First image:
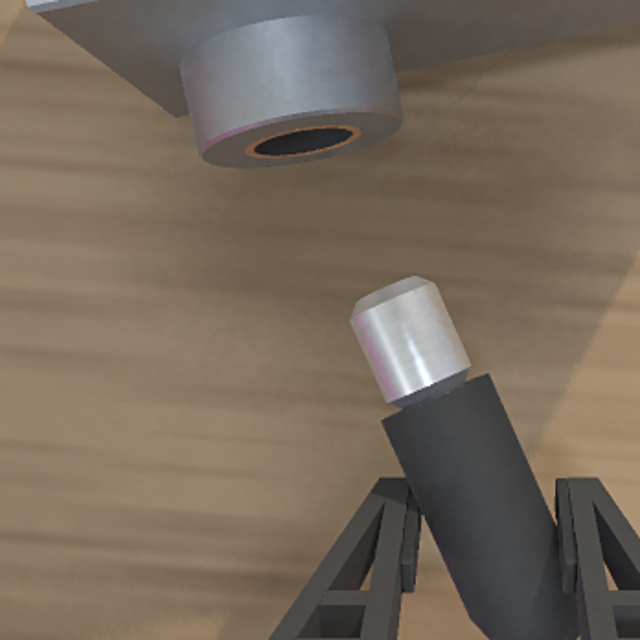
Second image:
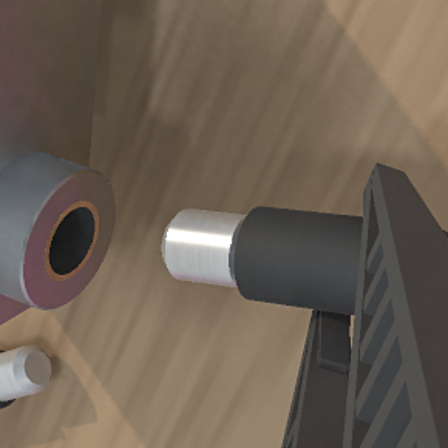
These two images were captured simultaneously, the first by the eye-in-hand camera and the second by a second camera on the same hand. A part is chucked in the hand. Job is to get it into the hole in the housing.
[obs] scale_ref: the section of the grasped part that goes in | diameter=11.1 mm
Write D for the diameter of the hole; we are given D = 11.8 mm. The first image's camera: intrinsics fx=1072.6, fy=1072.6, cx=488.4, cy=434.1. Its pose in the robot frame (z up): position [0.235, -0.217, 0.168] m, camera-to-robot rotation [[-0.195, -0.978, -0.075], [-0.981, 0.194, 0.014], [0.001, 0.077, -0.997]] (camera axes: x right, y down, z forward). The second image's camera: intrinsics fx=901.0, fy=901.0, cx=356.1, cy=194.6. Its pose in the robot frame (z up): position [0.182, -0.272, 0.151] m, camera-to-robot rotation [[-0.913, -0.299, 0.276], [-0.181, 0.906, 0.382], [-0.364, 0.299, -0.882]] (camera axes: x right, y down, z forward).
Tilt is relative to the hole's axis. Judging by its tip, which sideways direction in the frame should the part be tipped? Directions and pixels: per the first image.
Right

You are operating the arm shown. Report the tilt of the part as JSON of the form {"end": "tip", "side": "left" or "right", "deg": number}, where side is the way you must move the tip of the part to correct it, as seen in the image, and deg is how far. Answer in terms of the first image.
{"end": "tip", "side": "right", "deg": 12.6}
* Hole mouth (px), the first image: [303, 142]
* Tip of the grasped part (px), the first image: [386, 289]
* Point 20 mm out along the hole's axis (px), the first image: [338, 310]
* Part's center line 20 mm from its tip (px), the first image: [455, 442]
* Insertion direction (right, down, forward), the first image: [-0.19, -0.98, -0.08]
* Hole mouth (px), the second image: [72, 240]
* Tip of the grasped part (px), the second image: [175, 242]
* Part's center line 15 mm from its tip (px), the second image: [262, 253]
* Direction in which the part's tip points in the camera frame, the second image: [-0.94, -0.09, 0.34]
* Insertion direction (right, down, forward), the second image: [-0.91, -0.30, 0.28]
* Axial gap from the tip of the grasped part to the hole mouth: 18.6 mm
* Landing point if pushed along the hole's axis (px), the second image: [76, 206]
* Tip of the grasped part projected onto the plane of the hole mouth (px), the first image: [354, 132]
